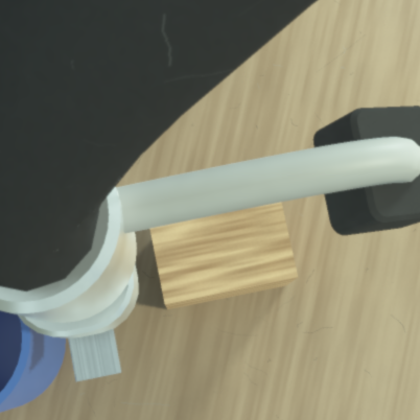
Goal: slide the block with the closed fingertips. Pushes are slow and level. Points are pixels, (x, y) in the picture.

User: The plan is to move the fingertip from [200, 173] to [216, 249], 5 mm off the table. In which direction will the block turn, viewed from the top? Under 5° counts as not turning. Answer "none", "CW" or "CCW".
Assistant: none
